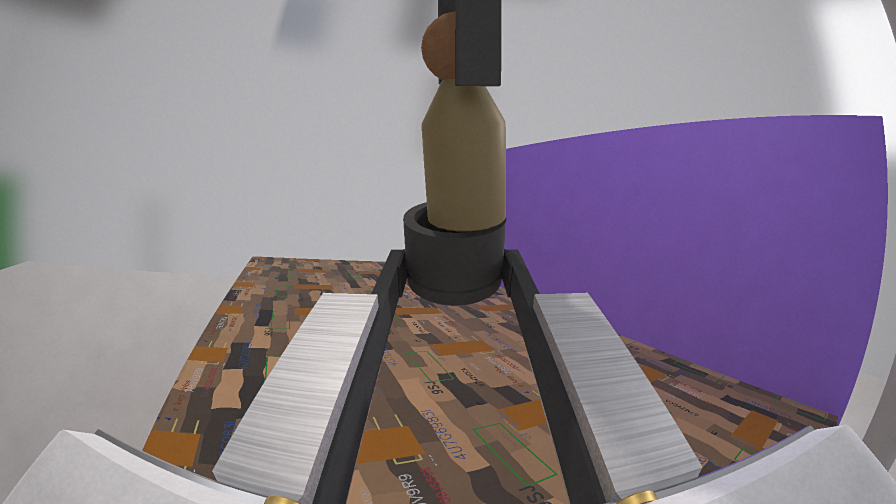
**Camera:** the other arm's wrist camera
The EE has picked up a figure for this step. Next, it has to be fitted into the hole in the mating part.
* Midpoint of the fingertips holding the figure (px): x=465, y=85

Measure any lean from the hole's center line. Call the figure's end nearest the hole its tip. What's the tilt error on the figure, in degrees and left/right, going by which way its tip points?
3° right
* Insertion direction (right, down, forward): [0.00, 0.89, 0.45]

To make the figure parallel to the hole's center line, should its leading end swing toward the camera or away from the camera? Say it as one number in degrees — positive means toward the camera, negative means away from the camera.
-2
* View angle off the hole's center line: 68°
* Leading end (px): x=466, y=217
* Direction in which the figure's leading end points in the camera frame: [0.05, 0.91, 0.42]

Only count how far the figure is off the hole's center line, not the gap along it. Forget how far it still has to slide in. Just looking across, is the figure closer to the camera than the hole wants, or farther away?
closer

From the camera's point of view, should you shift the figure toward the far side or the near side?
The far side
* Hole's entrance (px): x=454, y=215
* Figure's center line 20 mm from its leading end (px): x=464, y=158
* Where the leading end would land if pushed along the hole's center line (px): x=466, y=219
